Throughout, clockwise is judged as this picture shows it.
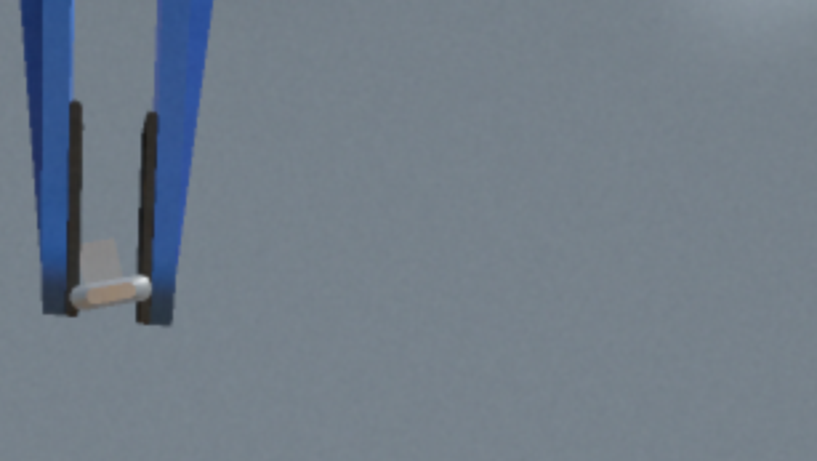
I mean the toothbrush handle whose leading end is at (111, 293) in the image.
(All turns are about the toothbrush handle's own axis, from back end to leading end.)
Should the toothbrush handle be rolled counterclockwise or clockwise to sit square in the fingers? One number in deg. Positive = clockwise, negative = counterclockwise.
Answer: +15
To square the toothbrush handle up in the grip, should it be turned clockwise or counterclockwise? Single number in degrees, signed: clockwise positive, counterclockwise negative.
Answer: +15
